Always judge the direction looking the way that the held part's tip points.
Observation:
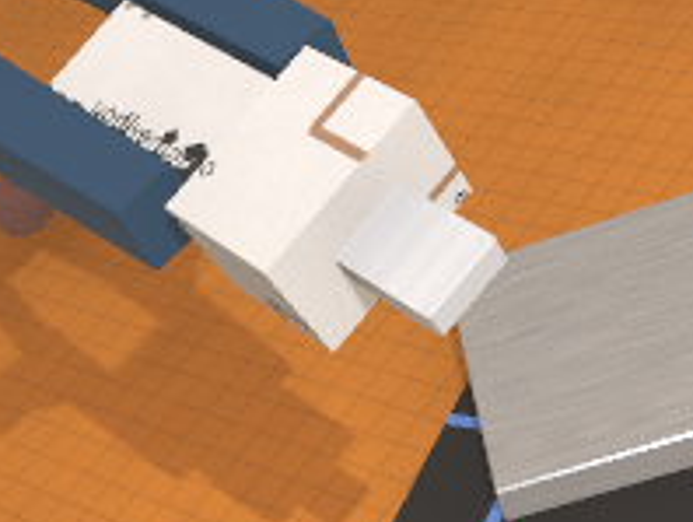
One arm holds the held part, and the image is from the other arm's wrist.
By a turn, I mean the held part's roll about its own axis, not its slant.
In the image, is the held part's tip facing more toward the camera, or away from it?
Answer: Toward
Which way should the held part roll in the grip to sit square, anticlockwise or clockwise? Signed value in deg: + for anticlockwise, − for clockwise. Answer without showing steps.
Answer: 8
